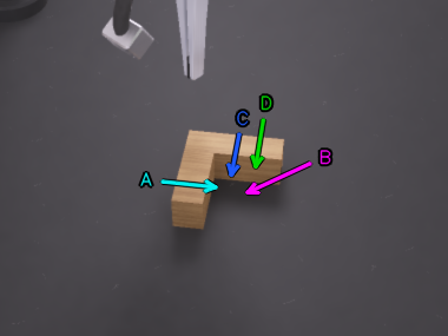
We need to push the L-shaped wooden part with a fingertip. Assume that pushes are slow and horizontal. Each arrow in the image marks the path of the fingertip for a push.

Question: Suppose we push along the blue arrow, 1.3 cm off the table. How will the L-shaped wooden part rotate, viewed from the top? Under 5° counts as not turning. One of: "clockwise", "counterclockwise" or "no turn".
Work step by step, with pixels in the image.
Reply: The push goes from (239, 134) to (231, 174).
In the image, it goes mostly down.
The center of mass is at (217, 170).
The push's line passes right of the center of mass.
Pushing down, right of the center of mass, turns it clockwise.
Answer: clockwise
